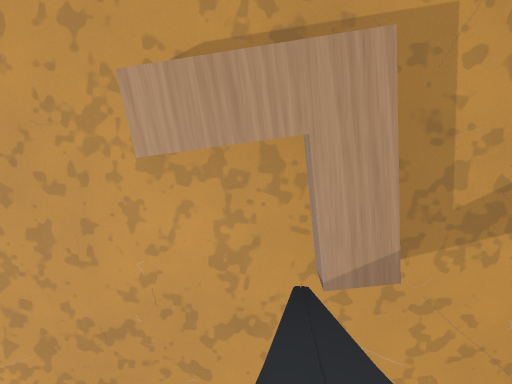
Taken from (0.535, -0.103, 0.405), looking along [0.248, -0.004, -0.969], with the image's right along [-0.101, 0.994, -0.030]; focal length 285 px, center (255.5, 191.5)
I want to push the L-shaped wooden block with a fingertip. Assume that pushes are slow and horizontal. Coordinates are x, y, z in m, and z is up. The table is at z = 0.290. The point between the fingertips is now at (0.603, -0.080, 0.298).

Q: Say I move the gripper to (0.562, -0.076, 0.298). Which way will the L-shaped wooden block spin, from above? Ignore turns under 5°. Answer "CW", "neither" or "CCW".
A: CCW
